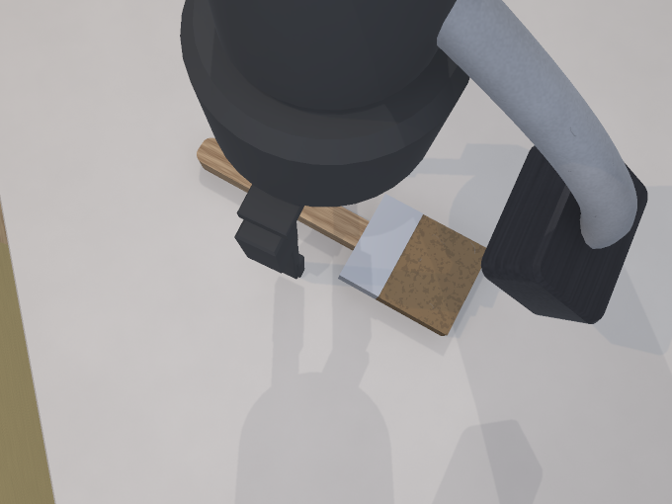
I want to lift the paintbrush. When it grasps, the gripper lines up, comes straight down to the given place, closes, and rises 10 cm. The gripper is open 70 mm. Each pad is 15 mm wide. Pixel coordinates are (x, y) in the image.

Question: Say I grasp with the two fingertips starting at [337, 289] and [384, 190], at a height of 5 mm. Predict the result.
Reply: It's held firmly, and lifts cleanly.
